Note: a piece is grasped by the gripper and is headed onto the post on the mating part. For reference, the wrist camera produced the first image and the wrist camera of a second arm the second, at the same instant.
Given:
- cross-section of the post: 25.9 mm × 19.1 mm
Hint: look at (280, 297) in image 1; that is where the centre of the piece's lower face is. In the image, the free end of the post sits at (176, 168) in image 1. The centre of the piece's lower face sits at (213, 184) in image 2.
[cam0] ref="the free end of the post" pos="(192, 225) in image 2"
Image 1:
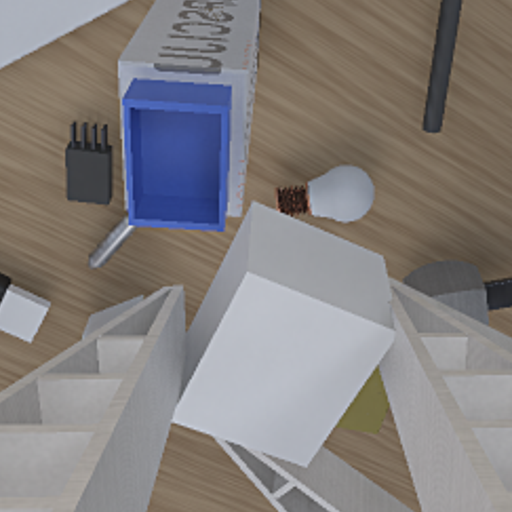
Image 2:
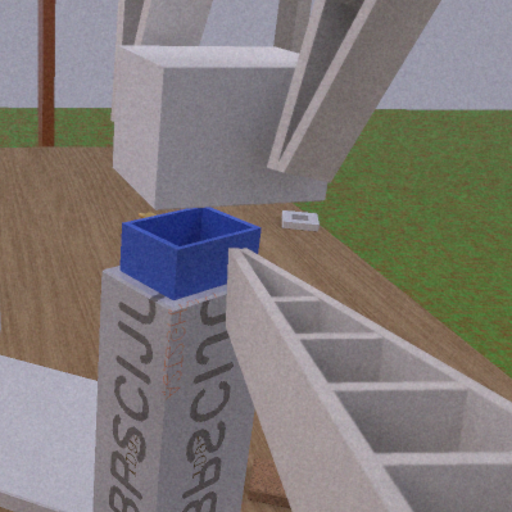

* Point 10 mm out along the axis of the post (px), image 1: (169, 191)
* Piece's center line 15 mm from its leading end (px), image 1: (279, 347)
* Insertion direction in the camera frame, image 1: [0.00, -0.56, 0.83]
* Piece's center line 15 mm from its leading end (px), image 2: (221, 103)
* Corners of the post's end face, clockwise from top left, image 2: (122, 222), (204, 204), (261, 227), (177, 249)
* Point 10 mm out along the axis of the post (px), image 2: (195, 183)
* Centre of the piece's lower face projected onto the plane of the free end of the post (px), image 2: (204, 272)
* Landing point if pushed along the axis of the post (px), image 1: (280, 249)
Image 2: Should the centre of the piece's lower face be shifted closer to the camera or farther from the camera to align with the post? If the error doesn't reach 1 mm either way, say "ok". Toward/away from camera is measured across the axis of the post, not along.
Farther
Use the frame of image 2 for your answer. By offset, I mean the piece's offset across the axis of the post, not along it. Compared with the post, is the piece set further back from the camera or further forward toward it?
Further forward
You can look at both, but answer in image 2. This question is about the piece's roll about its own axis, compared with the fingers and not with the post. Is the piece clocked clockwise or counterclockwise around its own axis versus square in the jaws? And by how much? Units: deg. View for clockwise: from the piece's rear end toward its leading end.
26 degrees clockwise
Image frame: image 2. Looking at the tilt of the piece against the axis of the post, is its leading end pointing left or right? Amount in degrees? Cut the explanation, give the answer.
0 degrees
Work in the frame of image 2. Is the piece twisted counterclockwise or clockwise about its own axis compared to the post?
Clockwise
